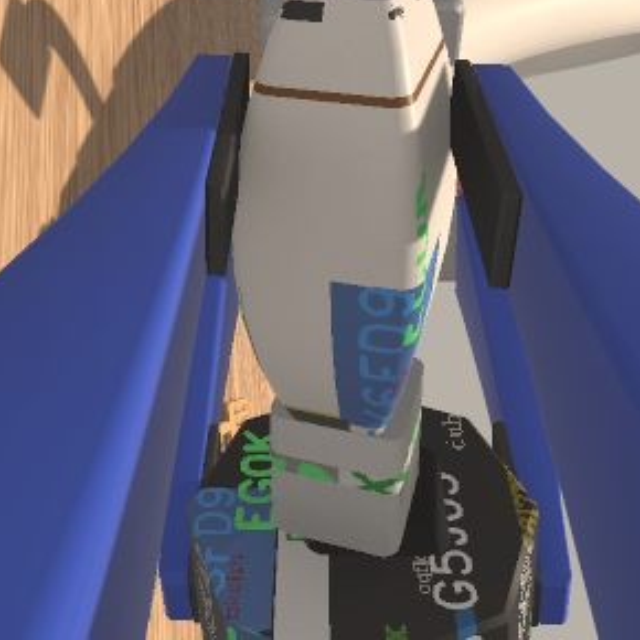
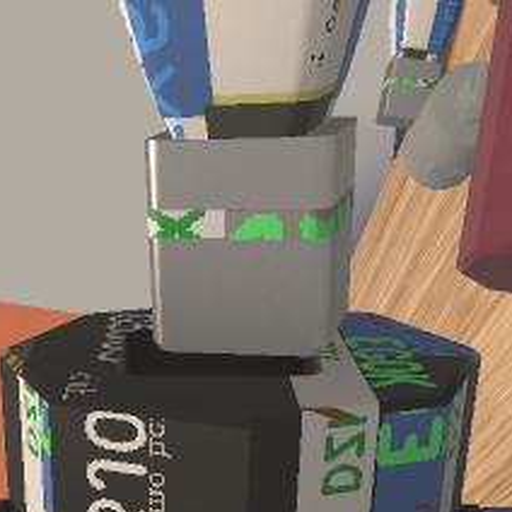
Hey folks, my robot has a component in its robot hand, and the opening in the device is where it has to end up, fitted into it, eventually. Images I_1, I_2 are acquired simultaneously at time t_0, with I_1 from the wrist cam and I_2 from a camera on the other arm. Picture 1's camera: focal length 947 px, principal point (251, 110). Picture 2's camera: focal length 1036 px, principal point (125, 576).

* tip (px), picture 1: (347, 499)
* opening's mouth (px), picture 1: (373, 496)
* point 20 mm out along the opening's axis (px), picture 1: (371, 402)
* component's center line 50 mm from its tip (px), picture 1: (351, 229)
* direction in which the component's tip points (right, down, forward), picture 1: [0.02, 0.93, 0.37]
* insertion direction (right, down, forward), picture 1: [0.07, 0.91, 0.41]
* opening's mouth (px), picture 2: (217, 351)
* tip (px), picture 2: (254, 330)
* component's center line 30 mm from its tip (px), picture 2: (254, 53)
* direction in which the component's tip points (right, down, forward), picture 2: [0.06, 0.88, 0.48]
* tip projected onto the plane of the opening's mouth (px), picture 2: (253, 346)
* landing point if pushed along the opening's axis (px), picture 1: (347, 508)
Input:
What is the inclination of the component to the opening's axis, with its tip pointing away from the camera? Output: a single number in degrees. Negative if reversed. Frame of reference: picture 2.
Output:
3
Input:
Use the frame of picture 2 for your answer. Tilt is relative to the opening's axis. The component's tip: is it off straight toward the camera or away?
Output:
Away, by 3°.
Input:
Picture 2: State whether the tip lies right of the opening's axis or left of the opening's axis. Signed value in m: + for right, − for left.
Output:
0.004
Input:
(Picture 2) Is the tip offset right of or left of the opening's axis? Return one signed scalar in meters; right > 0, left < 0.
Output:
0.004
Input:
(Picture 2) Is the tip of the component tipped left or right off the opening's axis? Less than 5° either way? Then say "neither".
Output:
neither
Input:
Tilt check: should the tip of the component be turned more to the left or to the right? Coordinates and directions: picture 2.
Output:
left
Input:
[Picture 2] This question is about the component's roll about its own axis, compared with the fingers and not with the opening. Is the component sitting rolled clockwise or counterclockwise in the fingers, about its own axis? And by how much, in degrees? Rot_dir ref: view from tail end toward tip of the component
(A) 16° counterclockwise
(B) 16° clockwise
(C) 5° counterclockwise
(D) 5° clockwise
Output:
B
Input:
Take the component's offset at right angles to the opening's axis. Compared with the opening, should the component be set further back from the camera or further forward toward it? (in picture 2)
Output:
Further forward
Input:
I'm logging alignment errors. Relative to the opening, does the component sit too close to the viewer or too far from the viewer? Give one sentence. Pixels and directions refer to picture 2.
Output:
It sits too far from the viewer.
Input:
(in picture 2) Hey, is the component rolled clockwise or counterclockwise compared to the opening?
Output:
clockwise
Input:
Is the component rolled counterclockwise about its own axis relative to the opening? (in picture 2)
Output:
no
